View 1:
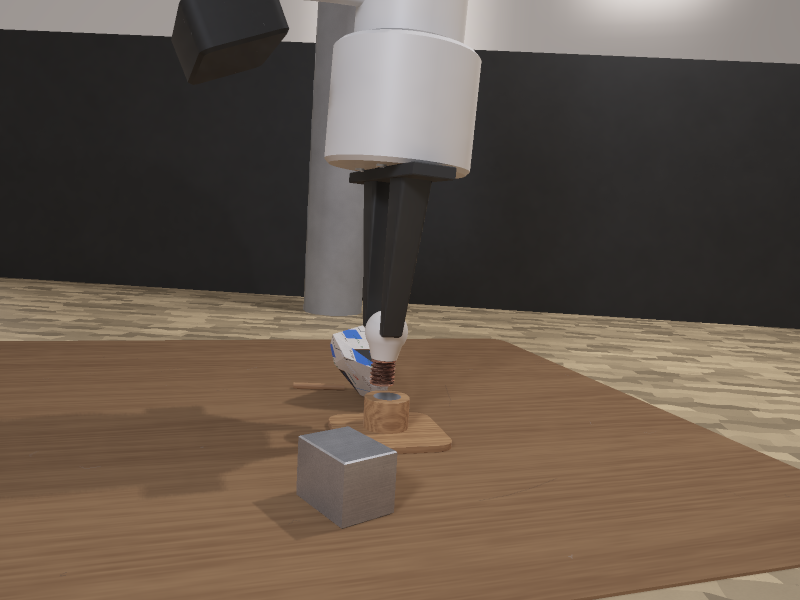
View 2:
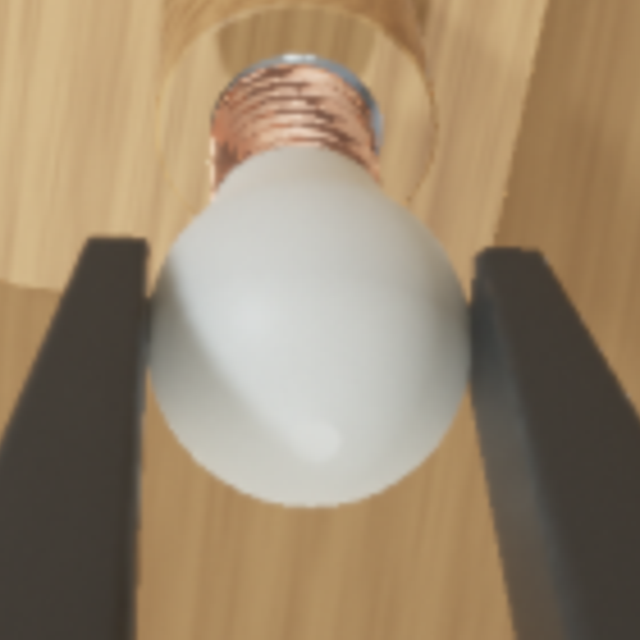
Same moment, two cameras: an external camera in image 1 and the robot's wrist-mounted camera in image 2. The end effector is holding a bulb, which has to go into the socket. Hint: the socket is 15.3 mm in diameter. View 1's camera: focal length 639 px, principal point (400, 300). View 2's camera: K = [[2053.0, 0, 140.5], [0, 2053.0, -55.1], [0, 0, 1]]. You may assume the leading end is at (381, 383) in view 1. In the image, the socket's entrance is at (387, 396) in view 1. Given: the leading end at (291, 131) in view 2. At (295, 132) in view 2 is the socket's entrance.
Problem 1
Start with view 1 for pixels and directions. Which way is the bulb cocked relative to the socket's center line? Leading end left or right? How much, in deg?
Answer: 2 deg left
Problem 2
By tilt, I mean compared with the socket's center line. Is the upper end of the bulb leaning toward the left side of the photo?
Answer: No
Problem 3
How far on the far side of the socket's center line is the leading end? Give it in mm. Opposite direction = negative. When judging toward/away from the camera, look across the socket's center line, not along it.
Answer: -2
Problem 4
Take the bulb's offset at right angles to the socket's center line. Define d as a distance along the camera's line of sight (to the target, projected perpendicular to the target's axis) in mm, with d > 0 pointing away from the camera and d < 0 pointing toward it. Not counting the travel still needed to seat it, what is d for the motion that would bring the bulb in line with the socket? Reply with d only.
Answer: 2
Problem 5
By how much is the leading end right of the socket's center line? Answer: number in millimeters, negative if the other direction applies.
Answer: -3
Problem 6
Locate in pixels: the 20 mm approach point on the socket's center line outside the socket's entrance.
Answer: (389, 360)
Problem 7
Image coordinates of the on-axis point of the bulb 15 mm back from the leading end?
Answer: (384, 356)
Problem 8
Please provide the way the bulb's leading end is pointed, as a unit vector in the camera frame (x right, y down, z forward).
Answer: [-0.09, 0.99, 0.10]
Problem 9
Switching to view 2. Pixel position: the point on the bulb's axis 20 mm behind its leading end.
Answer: (301, 266)
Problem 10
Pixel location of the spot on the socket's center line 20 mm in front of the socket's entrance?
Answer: (303, 250)
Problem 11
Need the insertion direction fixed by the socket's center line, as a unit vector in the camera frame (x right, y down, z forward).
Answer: [0.04, -0.39, 0.92]
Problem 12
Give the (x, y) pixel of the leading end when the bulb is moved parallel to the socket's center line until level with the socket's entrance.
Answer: (288, 91)
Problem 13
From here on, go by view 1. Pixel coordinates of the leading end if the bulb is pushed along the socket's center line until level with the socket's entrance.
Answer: (380, 397)
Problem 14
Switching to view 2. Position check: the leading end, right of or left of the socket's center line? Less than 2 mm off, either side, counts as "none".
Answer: none
